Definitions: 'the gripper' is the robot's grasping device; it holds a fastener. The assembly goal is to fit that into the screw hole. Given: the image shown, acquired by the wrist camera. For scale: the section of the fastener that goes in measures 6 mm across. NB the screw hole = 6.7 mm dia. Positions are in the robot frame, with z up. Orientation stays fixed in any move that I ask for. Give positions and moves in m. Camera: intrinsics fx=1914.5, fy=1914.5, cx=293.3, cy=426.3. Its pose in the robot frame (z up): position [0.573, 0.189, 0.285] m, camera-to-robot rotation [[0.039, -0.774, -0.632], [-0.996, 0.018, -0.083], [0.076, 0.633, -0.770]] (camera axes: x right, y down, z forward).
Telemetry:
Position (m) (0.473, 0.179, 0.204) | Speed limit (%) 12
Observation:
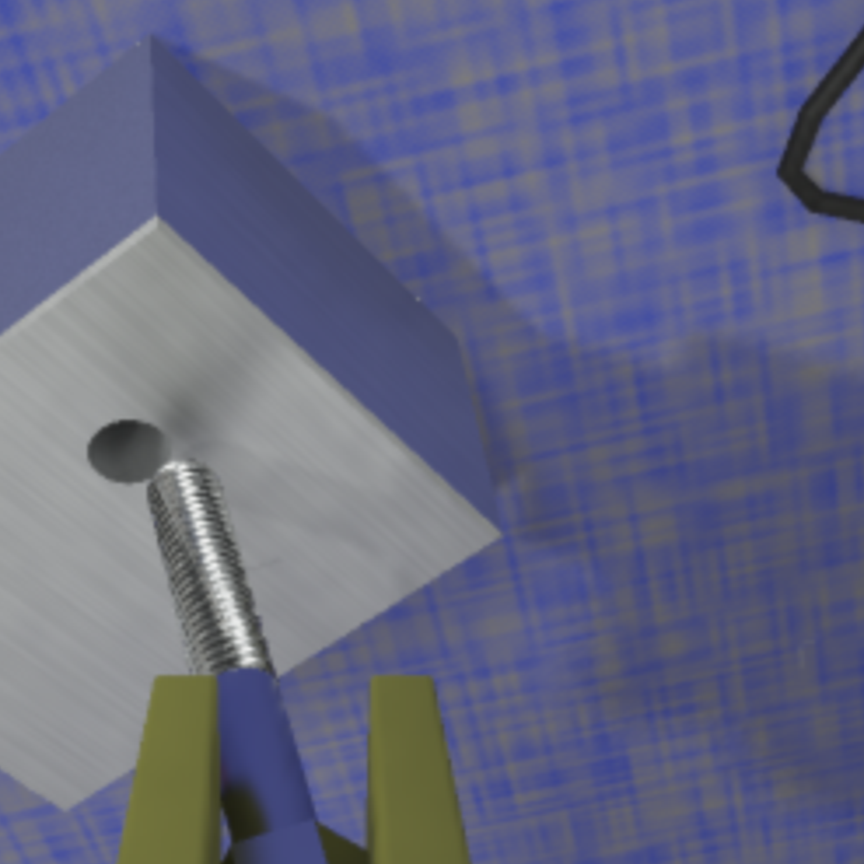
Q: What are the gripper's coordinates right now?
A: (0.473, 0.179, 0.204)

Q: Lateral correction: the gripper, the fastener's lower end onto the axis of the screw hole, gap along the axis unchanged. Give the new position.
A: (0.474, 0.183, 0.204)
